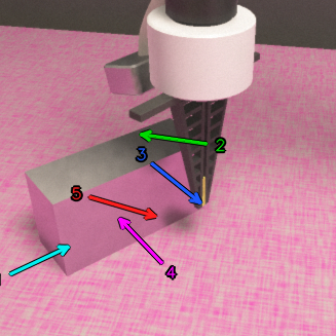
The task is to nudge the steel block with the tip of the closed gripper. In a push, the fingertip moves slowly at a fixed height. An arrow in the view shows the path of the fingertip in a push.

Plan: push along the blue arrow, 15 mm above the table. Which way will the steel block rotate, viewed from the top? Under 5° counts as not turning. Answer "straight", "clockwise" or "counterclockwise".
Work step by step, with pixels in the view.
The push goes from [152, 163] to [199, 202].
In the view, it goes mostly right.
The center of mass is at [122, 191]. Projected to the push's height, it's at [124, 210].
The push's line passes above the center of mass.
Pushing right, above the center of mass, turns it clockwise.
Answer: clockwise
